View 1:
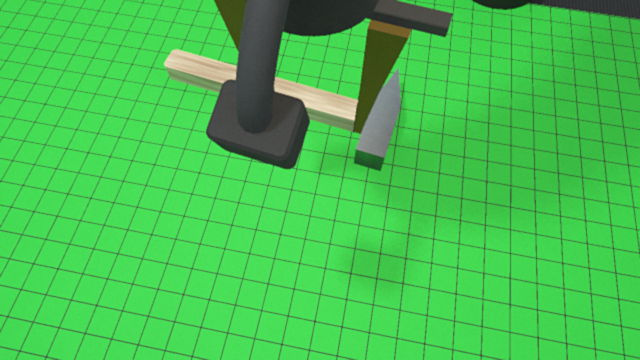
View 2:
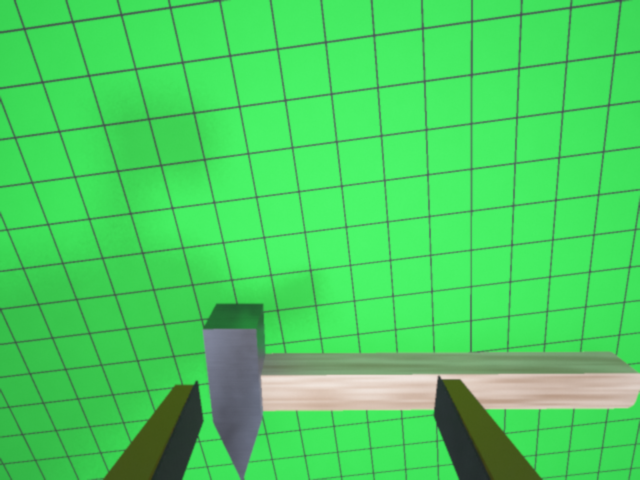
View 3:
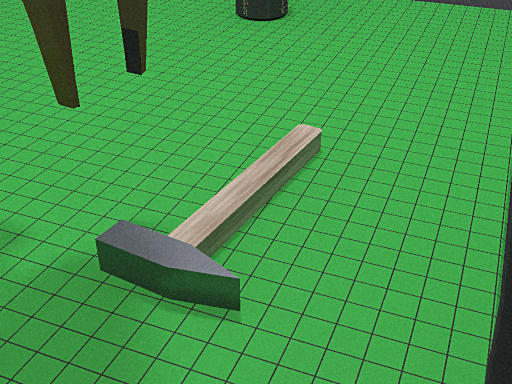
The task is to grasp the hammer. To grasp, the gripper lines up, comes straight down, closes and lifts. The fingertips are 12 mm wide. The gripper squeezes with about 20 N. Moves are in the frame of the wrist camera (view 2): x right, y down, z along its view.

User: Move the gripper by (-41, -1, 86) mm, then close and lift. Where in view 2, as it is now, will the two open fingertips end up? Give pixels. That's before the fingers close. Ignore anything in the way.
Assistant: (174, 318) and (294, 316)

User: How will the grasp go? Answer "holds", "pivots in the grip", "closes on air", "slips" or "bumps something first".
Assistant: holds

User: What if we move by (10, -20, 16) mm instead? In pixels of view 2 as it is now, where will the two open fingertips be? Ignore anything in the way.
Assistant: (254, 304) and (451, 301)

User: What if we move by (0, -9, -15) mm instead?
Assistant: (176, 390) and (459, 384)
